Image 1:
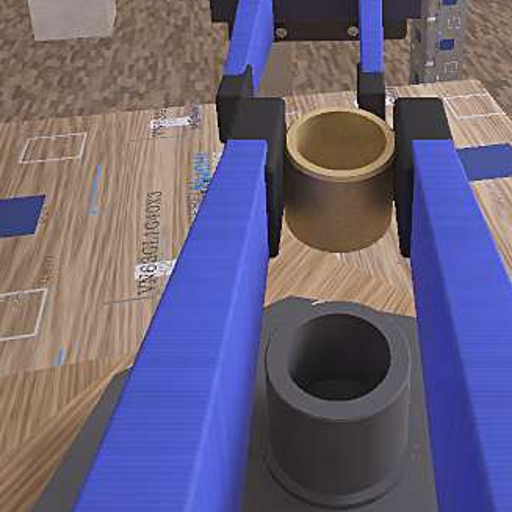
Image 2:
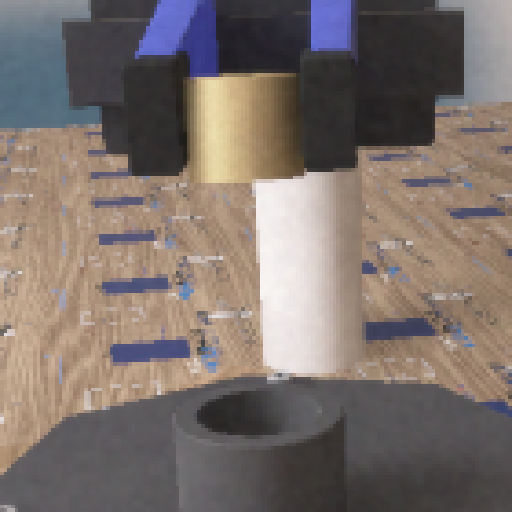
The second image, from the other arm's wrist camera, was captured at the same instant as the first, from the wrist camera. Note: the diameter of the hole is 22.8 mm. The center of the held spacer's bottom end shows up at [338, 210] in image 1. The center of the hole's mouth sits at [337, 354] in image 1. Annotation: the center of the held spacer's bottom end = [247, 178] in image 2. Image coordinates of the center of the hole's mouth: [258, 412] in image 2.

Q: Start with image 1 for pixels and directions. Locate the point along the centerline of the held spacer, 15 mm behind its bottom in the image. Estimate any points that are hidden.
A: [340, 147]
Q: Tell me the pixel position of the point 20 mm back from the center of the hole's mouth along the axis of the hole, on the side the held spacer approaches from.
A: [337, 281]
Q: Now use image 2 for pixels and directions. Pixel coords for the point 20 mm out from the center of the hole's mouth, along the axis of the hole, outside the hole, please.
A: [253, 306]
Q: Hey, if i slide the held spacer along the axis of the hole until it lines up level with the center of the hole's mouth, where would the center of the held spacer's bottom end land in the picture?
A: [259, 402]
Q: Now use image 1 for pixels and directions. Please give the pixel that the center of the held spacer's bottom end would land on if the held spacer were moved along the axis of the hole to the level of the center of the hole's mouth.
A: [338, 374]
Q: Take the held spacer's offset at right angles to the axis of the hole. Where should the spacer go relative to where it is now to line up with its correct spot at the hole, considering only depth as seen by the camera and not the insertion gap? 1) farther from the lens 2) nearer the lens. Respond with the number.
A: 1
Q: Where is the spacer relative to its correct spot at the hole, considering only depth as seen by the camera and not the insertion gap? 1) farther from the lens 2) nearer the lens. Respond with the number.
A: 2
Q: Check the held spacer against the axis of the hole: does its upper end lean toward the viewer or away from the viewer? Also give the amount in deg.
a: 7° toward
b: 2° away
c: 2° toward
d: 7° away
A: a
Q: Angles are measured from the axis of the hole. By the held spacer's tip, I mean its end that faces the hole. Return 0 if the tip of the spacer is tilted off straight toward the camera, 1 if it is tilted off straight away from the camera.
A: 1
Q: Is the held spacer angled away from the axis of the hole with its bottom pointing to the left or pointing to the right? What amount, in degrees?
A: left, 1°
